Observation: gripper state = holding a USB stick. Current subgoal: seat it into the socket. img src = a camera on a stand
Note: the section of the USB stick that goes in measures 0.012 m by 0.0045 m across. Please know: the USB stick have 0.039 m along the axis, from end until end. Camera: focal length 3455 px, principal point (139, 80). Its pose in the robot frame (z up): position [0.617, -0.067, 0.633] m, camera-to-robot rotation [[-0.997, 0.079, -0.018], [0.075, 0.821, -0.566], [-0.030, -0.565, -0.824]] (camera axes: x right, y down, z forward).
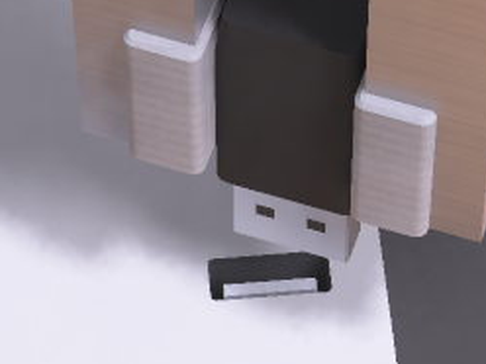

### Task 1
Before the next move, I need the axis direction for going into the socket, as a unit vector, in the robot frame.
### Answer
[0.00, 0.00, -1.00]
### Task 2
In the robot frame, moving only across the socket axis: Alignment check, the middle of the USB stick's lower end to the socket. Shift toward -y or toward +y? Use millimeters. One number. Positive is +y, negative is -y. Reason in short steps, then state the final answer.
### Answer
Move to the right ≈ -2.8 mm, along [-0.99, 0.11, 0.00]
Move away from the viewer ≈ 2.1 mm, along [-0.11, -0.99, 0.00]
y: -2.8 × 0.11 + 2.1 × -0.99 = -2.4 mm
So: -2.4
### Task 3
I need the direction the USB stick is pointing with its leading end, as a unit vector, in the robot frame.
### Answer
[0.00, 0.00, -1.00]
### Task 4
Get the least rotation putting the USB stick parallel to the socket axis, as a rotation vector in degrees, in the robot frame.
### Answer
[0, 0, 0]
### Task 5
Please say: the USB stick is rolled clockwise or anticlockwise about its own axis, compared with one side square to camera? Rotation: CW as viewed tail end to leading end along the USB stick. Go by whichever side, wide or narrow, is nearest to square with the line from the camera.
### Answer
clockwise
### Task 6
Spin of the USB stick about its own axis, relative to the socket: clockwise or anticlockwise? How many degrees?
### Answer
clockwise, 24 degrees
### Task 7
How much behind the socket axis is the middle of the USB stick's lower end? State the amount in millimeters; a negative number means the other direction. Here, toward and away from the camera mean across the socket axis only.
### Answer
-2.1
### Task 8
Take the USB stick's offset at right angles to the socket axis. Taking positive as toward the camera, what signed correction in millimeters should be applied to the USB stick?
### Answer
-2.1 mm
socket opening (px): (269, 275)
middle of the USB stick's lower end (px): (297, 230)
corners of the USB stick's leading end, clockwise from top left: (247, 196), (361, 228), (347, 265), (233, 232)
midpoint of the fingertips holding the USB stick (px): (299, 134)
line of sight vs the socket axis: 31 degrees
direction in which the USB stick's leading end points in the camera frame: [0.03, 0.57, 0.82]
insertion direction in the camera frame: [0.03, 0.57, 0.82]
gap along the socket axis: 12.2 mm
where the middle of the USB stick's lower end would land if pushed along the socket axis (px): (296, 293)
